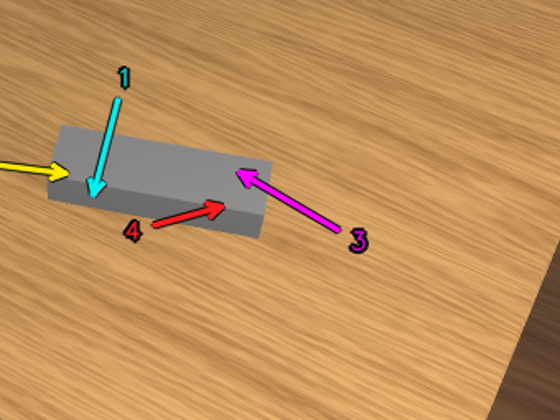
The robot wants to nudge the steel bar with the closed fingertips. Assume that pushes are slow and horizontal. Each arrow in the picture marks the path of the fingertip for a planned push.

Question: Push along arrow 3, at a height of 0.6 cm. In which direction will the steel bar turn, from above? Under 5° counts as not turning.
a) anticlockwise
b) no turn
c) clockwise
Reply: a
